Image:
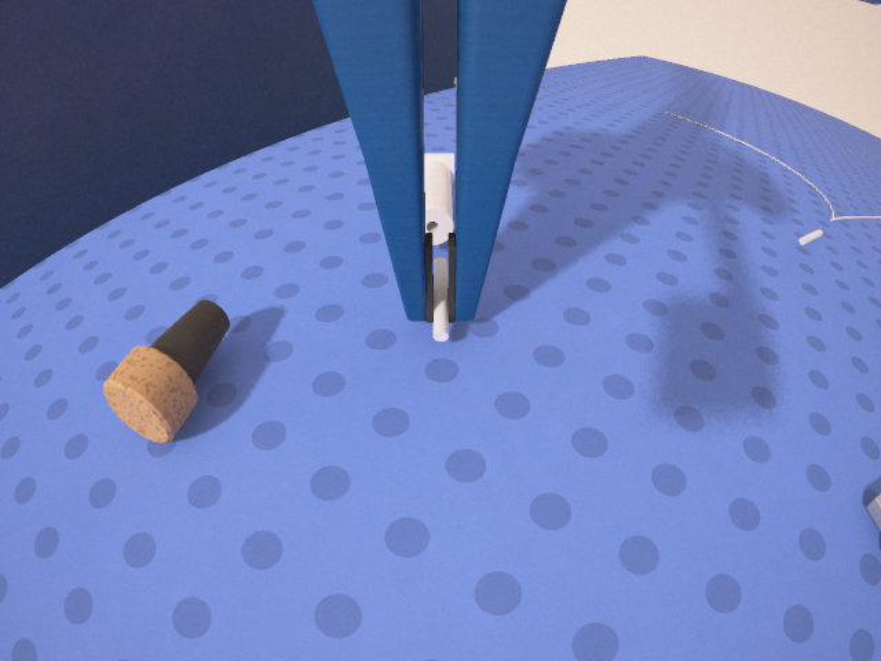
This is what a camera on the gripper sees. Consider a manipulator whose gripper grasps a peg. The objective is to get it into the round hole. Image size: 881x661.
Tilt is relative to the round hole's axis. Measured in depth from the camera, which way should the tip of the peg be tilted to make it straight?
Away from the camera

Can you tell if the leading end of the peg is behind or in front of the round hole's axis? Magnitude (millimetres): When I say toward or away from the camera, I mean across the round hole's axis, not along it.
behind, 3 mm

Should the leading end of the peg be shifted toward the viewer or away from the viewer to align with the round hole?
toward

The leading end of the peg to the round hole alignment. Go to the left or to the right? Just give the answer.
left

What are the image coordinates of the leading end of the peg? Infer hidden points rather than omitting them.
(440, 262)

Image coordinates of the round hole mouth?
(432, 227)

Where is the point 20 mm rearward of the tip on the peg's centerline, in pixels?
(440, 308)

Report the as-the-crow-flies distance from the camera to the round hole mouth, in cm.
15.7 cm

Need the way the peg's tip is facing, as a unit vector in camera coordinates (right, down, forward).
[0.00, -0.75, 0.66]

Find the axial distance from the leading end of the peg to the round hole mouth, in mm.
18 mm

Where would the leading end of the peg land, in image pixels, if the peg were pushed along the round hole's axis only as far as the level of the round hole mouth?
(440, 234)
